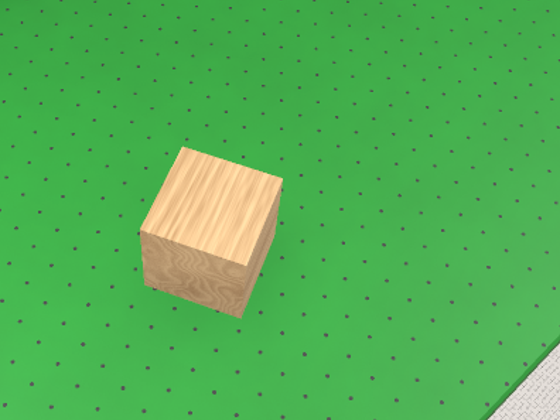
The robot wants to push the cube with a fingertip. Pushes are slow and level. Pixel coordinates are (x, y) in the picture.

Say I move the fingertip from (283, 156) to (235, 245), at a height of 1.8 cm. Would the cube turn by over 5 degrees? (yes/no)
yes
